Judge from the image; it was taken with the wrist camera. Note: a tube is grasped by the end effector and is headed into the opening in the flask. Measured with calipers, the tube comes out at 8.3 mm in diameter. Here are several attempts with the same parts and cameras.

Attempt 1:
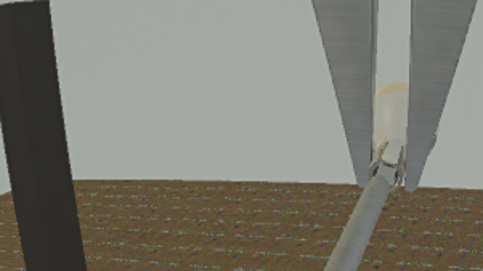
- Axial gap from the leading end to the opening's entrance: 25 mm

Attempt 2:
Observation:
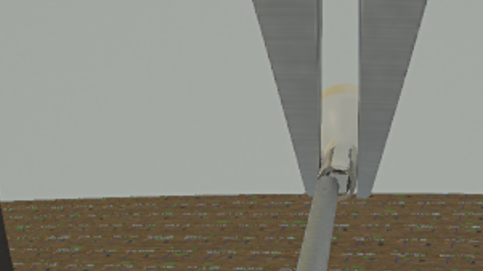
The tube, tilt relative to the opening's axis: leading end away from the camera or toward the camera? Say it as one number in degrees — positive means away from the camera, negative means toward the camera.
0.0
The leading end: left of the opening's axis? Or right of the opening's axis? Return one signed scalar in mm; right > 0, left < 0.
-3
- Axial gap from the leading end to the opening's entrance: 3 mm

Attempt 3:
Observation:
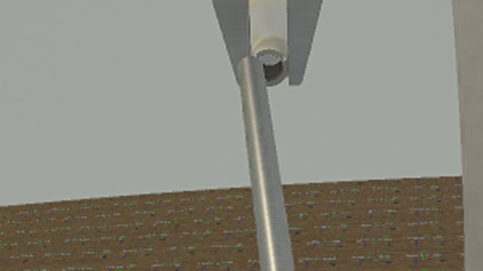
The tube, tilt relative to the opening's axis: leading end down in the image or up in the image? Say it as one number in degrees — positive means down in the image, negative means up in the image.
-24.4
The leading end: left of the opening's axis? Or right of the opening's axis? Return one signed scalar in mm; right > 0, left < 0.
-6
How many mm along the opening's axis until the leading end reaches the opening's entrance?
Can't tell exactly from nearly end-on: roughly 8 to 36 mm. A look from the side would help.

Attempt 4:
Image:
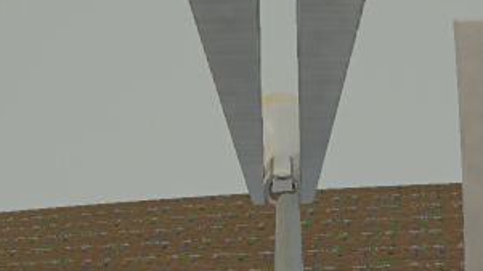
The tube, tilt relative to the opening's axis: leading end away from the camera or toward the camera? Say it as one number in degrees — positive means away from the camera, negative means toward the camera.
3.7
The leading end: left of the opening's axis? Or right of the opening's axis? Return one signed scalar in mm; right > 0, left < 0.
2
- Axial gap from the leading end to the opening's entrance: 12 mm

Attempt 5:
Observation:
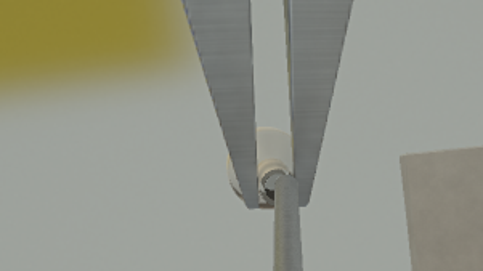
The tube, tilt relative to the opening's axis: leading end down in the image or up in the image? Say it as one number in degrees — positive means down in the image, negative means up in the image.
-13.4
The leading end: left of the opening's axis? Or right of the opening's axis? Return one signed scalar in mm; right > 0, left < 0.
2
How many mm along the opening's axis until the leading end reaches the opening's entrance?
Can't tell exactly from nearly end-on: roughly 0 to 18 mm. A look from the side would help.

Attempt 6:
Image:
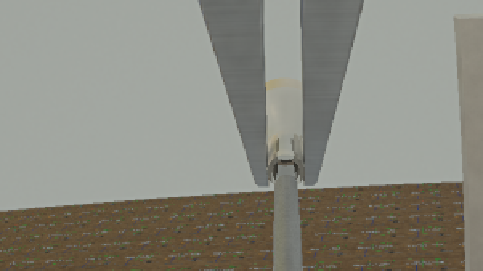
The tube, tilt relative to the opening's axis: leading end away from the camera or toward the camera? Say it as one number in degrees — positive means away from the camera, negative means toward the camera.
0.0
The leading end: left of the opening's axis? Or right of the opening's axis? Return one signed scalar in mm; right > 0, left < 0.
0
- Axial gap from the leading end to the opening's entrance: 14 mm
